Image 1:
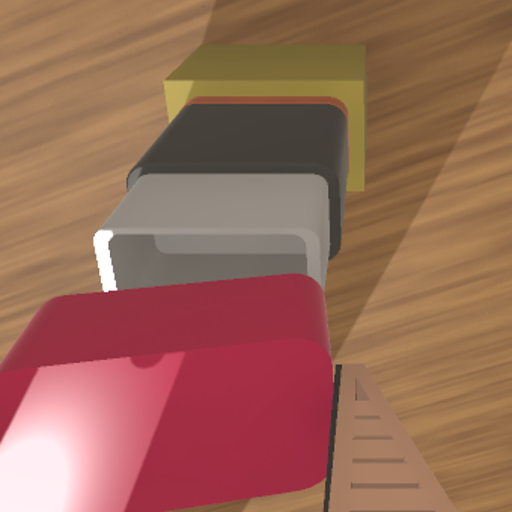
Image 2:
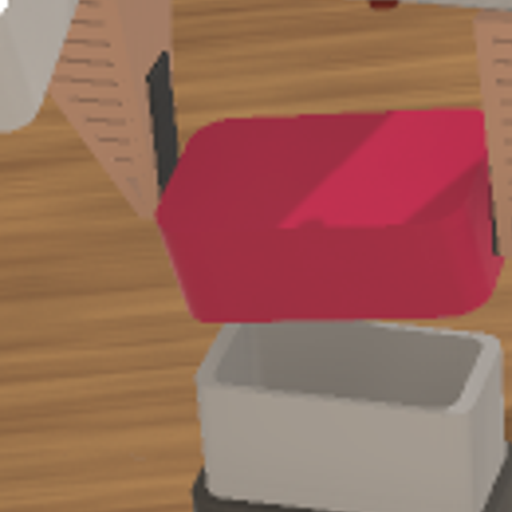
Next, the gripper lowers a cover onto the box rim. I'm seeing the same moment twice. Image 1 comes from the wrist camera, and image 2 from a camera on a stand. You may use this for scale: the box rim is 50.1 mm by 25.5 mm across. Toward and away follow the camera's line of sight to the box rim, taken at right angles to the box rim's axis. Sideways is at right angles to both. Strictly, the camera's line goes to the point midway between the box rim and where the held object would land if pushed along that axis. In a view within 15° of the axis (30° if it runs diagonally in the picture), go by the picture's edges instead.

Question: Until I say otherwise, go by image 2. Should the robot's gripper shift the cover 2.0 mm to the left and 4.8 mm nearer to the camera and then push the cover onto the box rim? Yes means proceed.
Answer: No. Swing the cover's tail end 11° to the right and 4° further from the camera, pivoting on its leading end. Then make that move, and guide it straight on.
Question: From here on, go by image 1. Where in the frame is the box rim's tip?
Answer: x=210, y=275
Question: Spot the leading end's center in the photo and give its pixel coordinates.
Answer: x=188, y=352
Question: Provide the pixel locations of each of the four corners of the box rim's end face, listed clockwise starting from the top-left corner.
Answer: x=90, y=227, x=319, y=227, x=322, y=320, x=109, y=320
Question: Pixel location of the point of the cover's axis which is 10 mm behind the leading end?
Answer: x=179, y=389
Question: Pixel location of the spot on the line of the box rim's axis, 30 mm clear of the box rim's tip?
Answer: x=162, y=391
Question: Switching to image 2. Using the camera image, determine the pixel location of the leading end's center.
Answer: x=353, y=263
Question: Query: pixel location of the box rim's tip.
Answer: x=348, y=360
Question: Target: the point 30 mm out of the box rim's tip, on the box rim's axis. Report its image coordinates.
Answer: x=337, y=210
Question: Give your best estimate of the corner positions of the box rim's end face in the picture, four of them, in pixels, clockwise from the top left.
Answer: x=234, y=305, x=505, y=336, x=468, y=417, x=189, y=385
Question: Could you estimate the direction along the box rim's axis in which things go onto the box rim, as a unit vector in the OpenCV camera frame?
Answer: [0.04, 0.74, 0.67]
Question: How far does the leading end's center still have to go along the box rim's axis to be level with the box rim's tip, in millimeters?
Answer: 16.5 mm
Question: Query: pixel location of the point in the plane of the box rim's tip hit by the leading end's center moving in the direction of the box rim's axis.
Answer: x=359, y=344
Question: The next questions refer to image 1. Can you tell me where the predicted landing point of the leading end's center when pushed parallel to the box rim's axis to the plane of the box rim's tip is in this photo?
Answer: x=211, y=294
